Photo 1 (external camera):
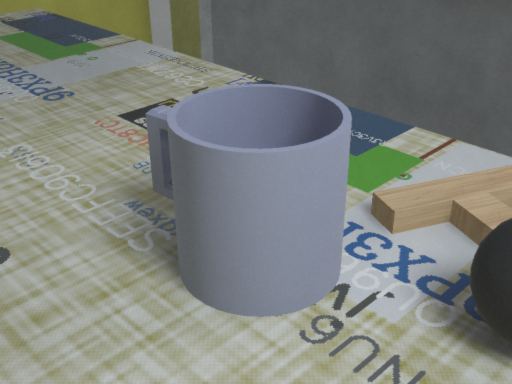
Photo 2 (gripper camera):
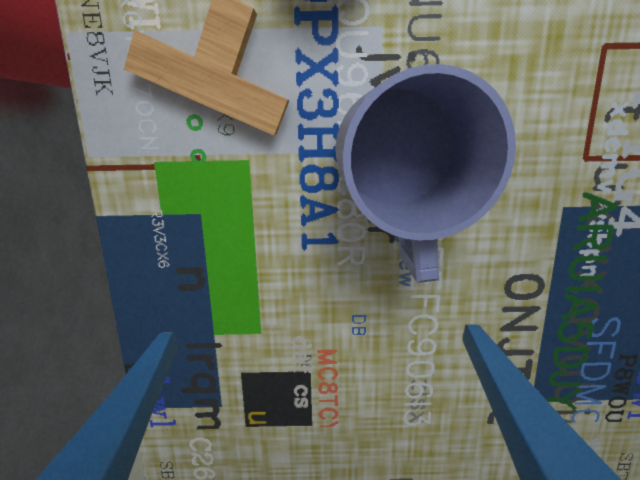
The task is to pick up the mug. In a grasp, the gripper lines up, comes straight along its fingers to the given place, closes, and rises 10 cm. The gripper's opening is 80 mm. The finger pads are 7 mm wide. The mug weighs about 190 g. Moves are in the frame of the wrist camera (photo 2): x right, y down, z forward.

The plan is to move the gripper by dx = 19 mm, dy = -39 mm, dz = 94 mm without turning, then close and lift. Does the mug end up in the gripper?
No

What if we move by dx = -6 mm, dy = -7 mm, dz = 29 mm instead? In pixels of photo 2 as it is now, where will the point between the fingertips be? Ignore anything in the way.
(302, 295)

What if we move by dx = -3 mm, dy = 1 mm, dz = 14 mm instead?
(308, 328)
